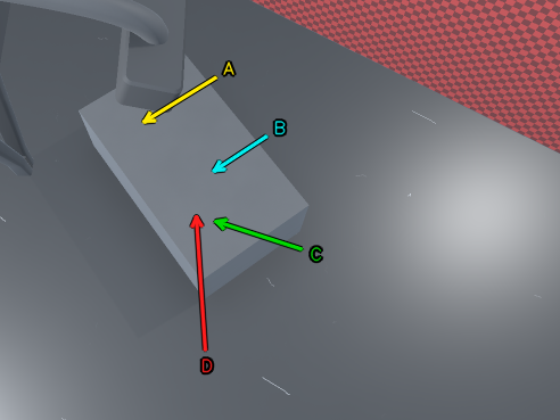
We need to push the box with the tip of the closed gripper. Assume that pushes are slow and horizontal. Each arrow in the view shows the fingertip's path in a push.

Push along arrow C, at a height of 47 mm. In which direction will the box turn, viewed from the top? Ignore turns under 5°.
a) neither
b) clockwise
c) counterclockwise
b
